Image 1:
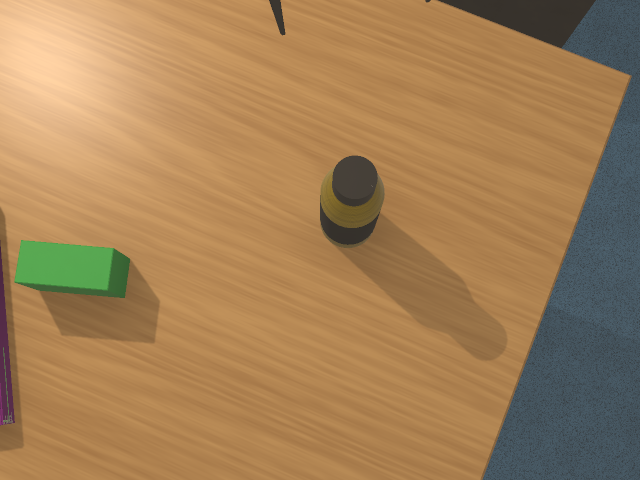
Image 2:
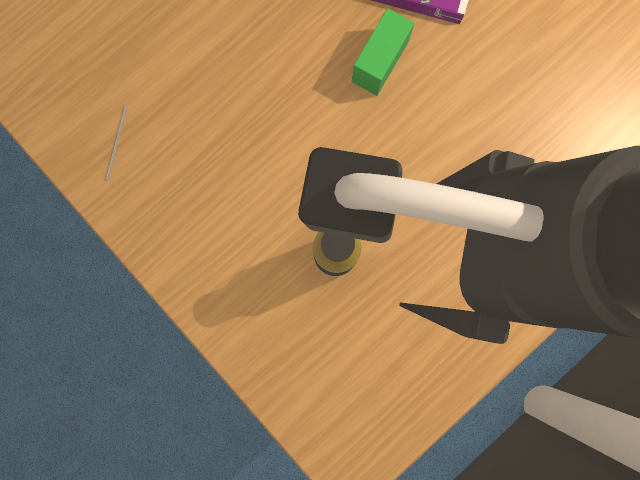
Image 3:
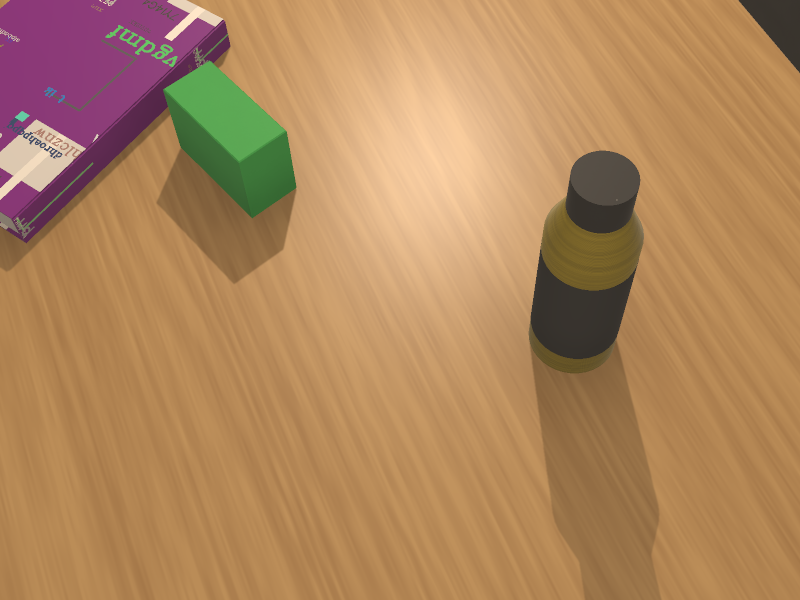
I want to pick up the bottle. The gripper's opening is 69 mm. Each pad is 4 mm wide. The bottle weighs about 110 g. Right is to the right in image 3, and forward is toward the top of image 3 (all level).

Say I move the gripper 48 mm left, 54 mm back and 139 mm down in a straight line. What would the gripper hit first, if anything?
Nothing
